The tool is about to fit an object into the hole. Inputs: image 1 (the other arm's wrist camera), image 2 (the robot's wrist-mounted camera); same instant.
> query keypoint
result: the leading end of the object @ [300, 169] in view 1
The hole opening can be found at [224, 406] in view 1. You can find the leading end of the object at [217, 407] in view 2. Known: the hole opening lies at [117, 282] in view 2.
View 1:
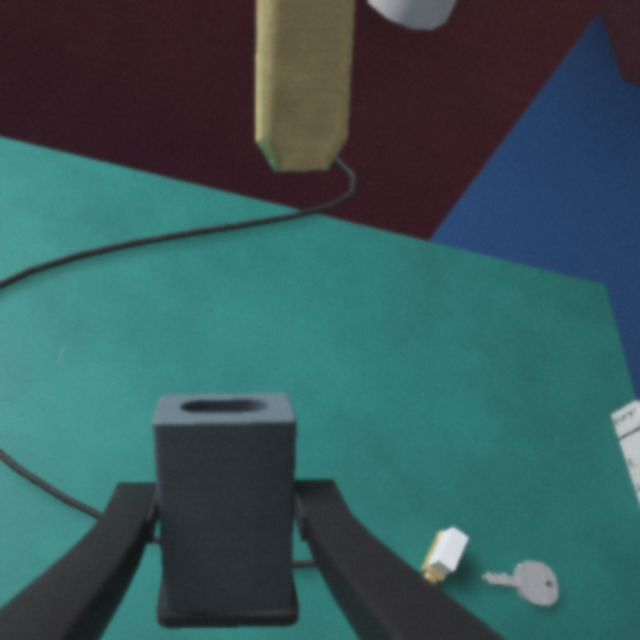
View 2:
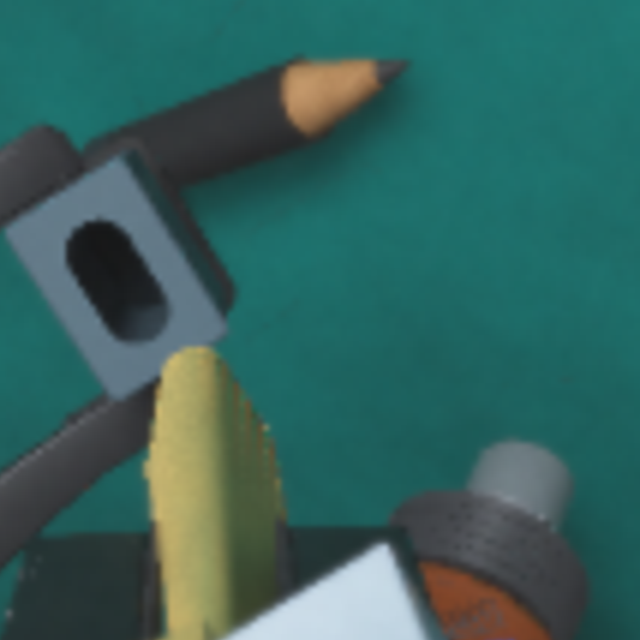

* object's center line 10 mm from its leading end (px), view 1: [302, 93]
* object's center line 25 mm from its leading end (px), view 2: [219, 462]
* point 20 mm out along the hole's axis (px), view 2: [108, 303]
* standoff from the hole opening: 35.9 mm
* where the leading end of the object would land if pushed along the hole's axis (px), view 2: [214, 352]
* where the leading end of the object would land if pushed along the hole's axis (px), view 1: [294, 396]
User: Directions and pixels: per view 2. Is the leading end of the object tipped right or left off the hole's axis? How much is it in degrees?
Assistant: 0 deg
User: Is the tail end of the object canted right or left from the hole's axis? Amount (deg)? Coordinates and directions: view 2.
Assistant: 0 deg
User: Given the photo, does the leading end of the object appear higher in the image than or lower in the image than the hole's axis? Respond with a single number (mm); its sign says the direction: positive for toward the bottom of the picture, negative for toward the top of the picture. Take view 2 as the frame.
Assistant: 7.9
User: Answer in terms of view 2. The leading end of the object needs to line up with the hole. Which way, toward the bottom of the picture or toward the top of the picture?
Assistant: up
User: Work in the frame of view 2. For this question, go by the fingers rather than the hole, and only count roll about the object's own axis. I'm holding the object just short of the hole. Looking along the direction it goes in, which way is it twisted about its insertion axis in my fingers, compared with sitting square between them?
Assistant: Counterclockwise
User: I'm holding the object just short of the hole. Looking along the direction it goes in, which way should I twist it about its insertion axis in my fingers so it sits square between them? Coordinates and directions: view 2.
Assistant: Clockwise
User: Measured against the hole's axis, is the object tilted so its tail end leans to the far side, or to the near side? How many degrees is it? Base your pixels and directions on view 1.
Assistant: 0 deg
